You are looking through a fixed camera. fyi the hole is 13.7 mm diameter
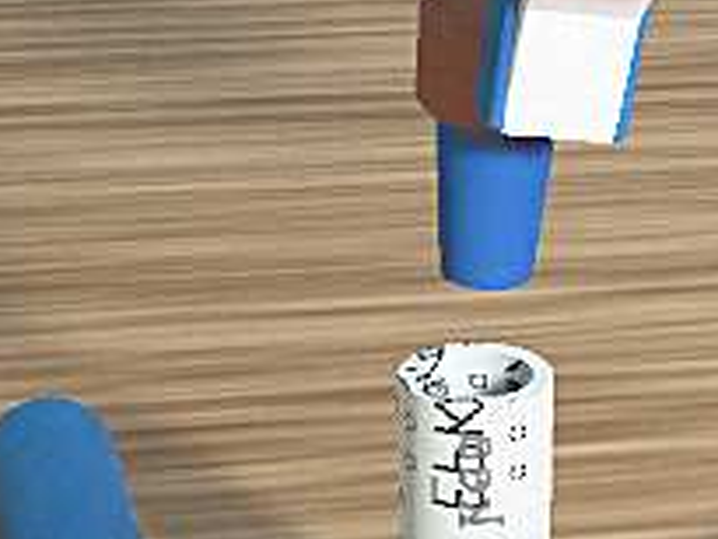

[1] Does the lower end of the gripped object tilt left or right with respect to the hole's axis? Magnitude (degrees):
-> 3° left
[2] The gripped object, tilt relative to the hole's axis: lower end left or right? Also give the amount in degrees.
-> 3° left
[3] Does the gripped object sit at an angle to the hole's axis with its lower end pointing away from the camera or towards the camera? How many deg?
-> 4° away
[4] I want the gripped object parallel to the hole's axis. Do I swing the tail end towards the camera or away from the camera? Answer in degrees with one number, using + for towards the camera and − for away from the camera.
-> -4
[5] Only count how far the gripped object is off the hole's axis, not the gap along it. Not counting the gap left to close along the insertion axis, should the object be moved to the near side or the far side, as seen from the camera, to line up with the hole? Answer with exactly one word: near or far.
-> near
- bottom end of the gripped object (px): [486, 269]
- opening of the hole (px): [475, 373]
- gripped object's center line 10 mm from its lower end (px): [491, 191]
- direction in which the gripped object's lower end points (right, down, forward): [-0.07, 0.87, 0.49]
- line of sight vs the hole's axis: 66°
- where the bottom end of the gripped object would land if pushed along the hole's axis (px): [485, 367]
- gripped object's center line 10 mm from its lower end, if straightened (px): [487, 188]
